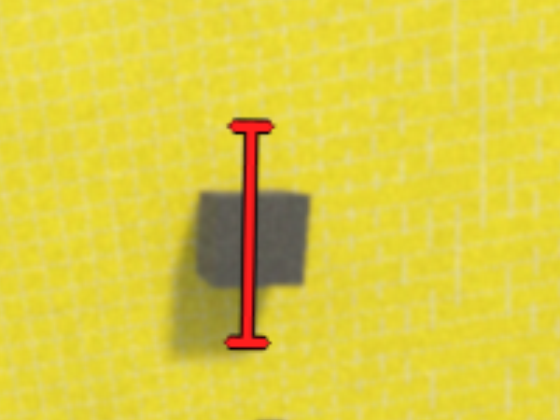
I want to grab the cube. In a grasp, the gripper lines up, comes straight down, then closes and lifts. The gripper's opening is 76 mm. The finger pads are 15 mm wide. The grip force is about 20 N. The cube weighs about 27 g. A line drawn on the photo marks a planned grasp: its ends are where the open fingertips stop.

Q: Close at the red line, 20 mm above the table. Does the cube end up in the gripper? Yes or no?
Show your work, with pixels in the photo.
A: Open fingertips: (251, 126) and (247, 342)
Way in: clear.
The fingers overlap it by 11 mm from their tips.
Width at the pads: 31 mm
Once gripped, the pads press on it head-on.
Weight: about 27 g
Center of mass: (249, 236), 1 mm horizontally from the middle of where it's gripped
The pads can hold that.
Answer: Yes
